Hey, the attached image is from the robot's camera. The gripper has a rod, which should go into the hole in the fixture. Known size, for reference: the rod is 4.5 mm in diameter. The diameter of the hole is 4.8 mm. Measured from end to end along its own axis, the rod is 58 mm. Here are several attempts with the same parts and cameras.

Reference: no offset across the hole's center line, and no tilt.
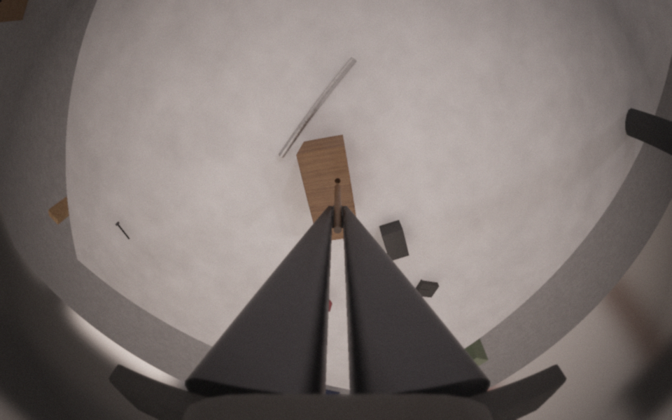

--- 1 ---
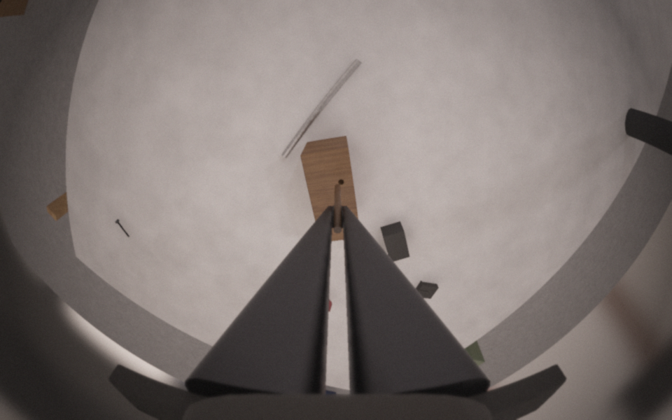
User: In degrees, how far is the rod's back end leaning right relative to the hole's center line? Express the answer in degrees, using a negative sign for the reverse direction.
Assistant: 0
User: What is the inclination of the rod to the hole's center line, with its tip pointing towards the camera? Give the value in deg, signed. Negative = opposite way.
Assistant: 0
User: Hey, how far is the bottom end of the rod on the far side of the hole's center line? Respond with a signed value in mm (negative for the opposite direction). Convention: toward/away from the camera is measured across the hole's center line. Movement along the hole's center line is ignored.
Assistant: -1.2
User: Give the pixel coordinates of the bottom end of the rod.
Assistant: (337, 186)
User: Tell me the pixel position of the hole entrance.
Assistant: (341, 182)
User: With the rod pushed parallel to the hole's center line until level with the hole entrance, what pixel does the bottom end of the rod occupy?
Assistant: (337, 180)
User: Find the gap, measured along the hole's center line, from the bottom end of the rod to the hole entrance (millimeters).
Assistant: 11.9 mm
